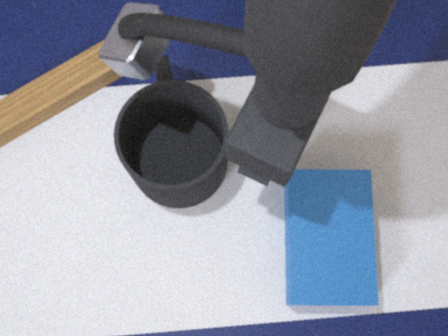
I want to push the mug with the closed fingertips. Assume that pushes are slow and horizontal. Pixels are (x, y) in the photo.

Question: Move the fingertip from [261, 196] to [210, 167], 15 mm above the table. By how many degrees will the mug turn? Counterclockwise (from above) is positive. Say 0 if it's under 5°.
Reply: 0
